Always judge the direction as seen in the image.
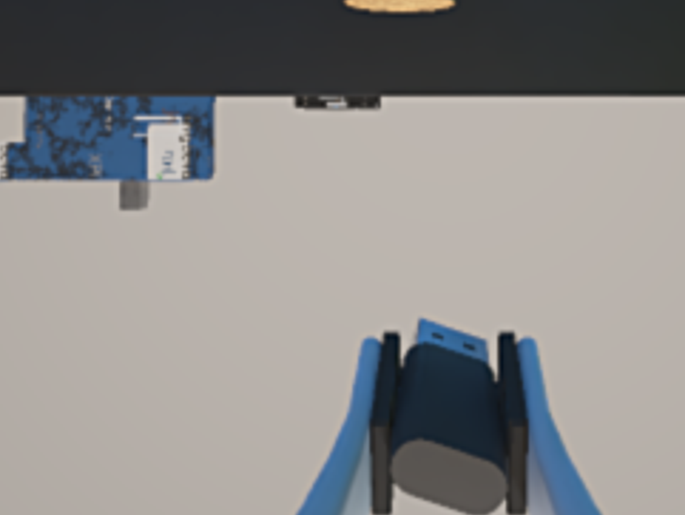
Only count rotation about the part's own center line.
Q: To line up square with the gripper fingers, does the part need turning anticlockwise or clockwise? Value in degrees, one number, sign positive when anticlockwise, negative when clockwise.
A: +19.3
